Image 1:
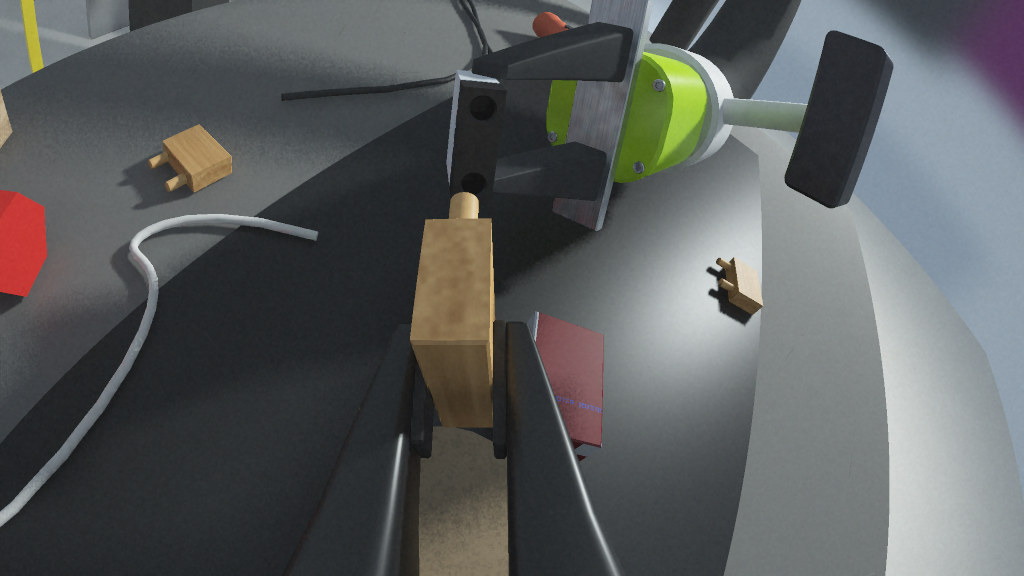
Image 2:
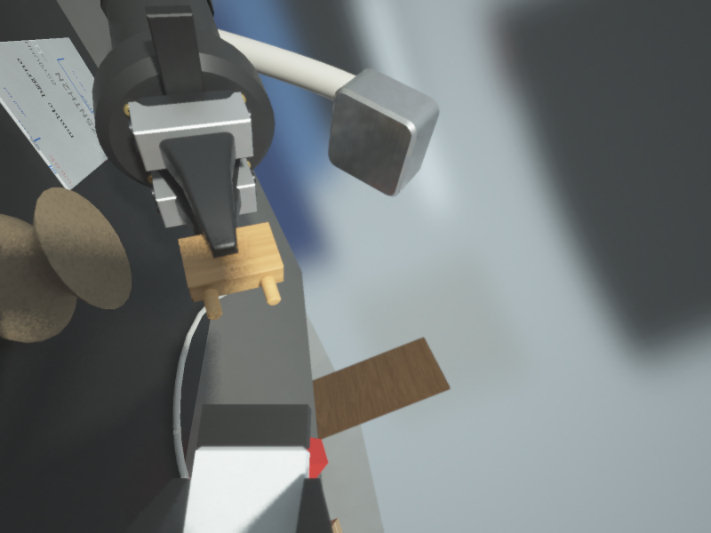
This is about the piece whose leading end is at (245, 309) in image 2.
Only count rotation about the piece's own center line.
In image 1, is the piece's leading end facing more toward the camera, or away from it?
away
